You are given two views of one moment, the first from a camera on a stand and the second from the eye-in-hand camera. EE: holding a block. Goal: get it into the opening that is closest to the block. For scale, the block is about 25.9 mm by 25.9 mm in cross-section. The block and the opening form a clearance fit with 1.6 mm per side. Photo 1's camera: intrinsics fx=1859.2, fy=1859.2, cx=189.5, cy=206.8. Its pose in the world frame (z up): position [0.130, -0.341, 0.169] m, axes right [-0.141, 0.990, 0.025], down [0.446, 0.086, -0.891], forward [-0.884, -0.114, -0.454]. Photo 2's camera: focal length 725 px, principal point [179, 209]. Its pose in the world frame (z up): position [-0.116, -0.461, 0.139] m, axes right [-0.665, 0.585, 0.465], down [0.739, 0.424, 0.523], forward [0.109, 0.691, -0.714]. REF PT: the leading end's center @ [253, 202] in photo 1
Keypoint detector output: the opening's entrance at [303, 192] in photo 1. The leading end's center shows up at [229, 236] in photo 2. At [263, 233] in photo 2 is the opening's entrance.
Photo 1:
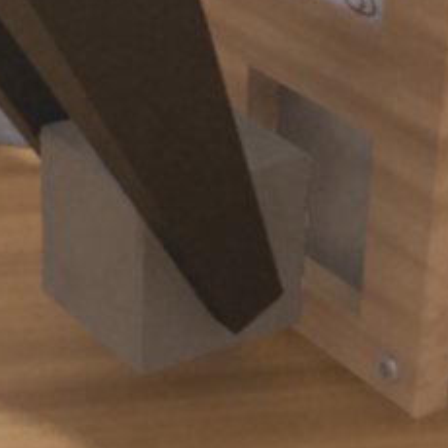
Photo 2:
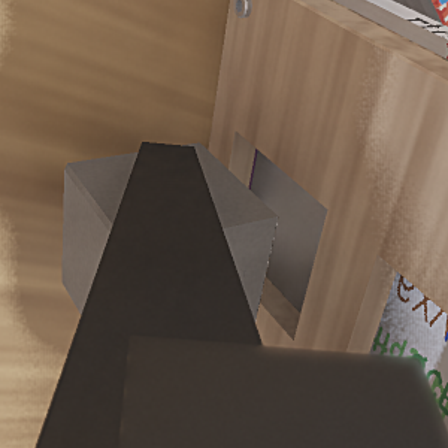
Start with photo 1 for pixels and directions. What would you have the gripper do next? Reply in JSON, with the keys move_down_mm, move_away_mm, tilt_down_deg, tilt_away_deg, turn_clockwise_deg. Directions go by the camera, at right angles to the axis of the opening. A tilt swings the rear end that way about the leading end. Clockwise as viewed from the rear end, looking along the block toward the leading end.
{"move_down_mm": 0.6, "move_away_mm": -0.9, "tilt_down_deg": 0, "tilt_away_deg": 0, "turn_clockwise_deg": 0}
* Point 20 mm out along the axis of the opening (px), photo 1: [187, 225]
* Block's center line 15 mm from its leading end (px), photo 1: [165, 227]
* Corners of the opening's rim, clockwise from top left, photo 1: [248, 64], [374, 136], [359, 324], [240, 241]
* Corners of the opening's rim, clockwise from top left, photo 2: [235, 130], [327, 209], [293, 340], [214, 251]
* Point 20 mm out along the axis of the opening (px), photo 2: [170, 255]
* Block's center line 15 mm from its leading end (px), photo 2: [155, 253]
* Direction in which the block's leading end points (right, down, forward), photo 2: [0.88, -0.18, 0.44]
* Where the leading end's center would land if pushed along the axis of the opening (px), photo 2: [264, 228]
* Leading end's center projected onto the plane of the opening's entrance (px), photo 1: [298, 189]

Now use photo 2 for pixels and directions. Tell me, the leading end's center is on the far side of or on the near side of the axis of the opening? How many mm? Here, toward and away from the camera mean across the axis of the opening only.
1 mm to the near side

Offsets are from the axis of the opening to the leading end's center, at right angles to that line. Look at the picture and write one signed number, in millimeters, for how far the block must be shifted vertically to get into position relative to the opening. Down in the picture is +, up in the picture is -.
+1 mm

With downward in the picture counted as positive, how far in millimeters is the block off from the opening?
-1 mm
